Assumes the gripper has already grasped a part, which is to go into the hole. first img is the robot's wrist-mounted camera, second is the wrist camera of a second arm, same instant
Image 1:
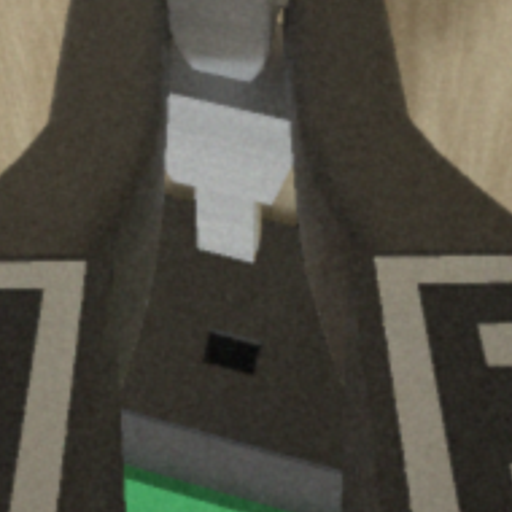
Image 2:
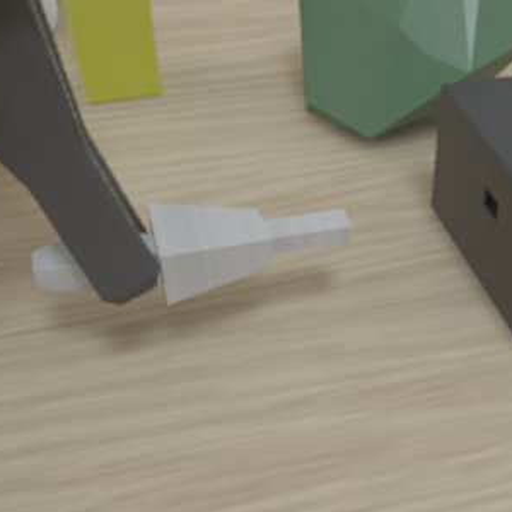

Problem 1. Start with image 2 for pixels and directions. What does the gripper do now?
It's lined up and straight, so guide it straight in.
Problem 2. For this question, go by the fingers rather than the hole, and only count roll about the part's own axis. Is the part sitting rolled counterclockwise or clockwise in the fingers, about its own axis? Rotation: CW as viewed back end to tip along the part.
clockwise
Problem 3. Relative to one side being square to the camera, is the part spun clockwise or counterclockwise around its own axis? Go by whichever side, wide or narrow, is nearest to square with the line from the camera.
clockwise
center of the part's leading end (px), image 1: (230, 241)
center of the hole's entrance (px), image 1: (231, 351)
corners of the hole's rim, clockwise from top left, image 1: (209, 330), (260, 343), (252, 373), (201, 359)
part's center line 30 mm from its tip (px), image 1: (227, 33)
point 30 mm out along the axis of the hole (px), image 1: (228, 194)
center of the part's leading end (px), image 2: (347, 225)
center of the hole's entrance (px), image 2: (490, 205)
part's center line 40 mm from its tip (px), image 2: (60, 267)
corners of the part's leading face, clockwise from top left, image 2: (343, 208), (352, 226), (351, 242), (342, 225)
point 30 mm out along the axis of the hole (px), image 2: (292, 233)
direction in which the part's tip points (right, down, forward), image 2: [0.96, -0.19, 0.21]
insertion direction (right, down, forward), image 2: [0.96, -0.19, 0.21]
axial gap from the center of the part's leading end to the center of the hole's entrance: 22 mm
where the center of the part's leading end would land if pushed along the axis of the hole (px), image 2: (490, 205)
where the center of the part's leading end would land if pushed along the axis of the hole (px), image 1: (231, 351)
